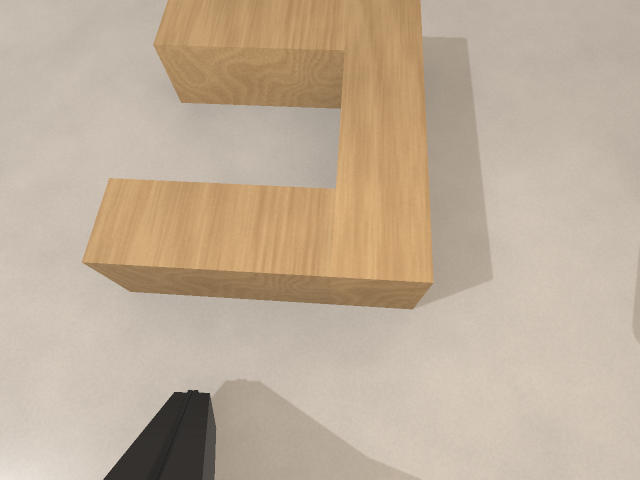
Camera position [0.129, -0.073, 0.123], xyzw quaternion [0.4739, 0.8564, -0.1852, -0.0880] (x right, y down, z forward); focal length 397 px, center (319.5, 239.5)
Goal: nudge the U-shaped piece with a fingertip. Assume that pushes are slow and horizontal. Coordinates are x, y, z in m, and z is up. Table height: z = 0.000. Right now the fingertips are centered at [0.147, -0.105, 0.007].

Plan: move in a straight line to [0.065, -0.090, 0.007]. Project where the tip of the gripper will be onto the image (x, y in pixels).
[388, 205]

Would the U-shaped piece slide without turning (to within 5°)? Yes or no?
No

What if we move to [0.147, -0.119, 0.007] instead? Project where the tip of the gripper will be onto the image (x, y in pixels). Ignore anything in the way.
[157, 377]
